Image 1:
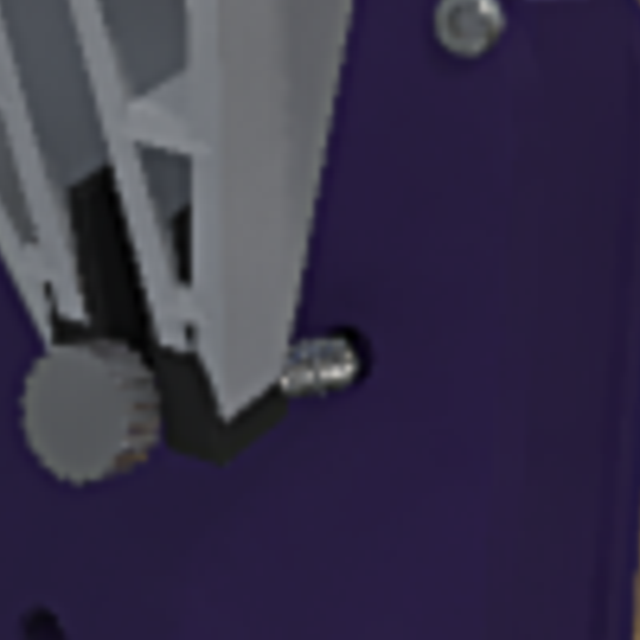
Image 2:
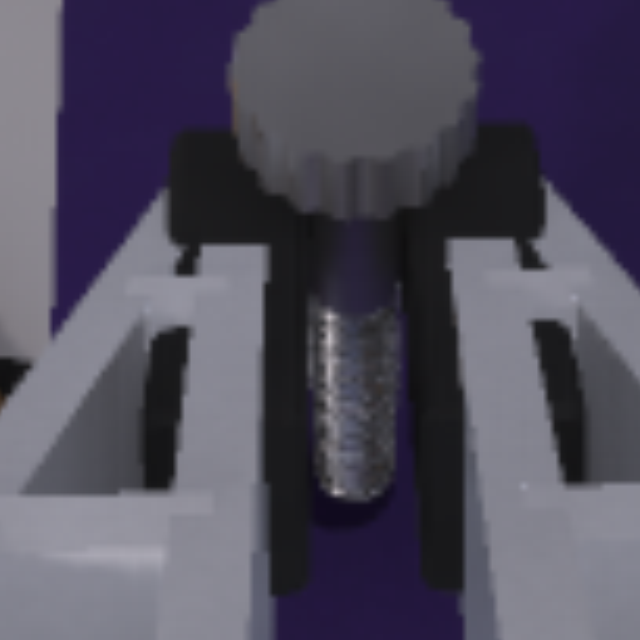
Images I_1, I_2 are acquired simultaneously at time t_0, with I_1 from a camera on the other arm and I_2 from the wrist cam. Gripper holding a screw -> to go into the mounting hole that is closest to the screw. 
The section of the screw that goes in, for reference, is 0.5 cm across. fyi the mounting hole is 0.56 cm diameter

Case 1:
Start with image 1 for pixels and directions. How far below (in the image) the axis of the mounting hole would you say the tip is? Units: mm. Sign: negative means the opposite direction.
0.3
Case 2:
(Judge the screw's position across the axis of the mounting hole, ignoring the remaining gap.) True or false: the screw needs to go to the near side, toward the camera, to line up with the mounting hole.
True
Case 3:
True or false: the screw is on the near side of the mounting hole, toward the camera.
False
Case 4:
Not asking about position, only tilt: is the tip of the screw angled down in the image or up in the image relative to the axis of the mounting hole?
down
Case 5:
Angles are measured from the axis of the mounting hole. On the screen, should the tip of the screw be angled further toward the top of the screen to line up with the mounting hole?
Yes
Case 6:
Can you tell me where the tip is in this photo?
(335, 363)
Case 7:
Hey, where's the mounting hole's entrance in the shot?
(345, 357)
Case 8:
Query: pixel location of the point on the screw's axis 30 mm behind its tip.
(132, 402)
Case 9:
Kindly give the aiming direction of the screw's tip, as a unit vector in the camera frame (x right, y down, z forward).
[0.55, -0.03, 0.83]
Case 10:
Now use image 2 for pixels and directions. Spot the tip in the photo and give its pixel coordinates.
(354, 466)
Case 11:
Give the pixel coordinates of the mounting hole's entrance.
(339, 479)
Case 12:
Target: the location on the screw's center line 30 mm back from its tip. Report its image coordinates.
(354, 162)
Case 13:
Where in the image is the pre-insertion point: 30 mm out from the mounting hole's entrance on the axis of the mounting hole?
(332, 159)
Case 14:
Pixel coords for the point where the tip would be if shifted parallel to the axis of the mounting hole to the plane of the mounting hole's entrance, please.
(354, 468)
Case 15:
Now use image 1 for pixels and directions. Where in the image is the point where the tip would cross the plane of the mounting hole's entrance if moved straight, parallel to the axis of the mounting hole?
(336, 362)
